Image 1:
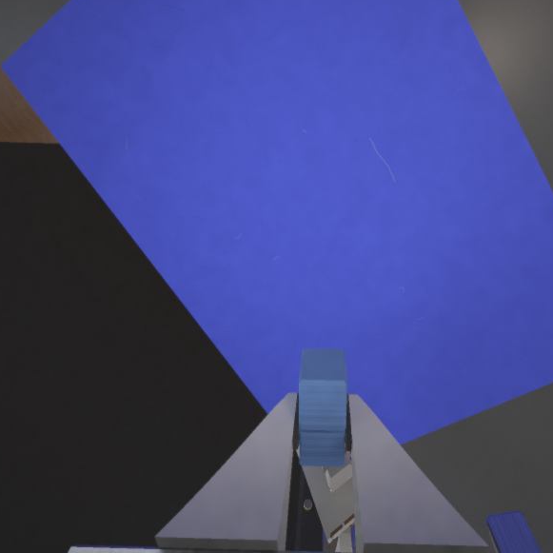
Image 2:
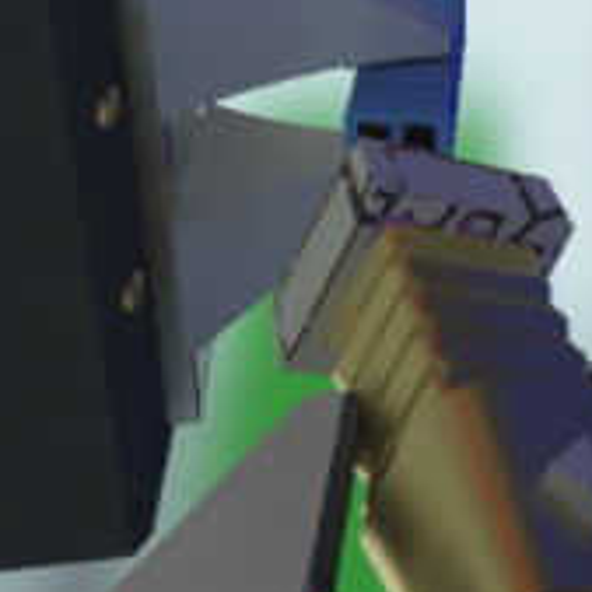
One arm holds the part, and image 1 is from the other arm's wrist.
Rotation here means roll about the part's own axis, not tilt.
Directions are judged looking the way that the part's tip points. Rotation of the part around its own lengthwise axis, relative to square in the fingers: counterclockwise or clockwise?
clockwise
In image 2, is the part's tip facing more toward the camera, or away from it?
away
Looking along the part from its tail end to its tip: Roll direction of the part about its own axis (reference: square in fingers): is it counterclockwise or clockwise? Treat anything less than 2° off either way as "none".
clockwise
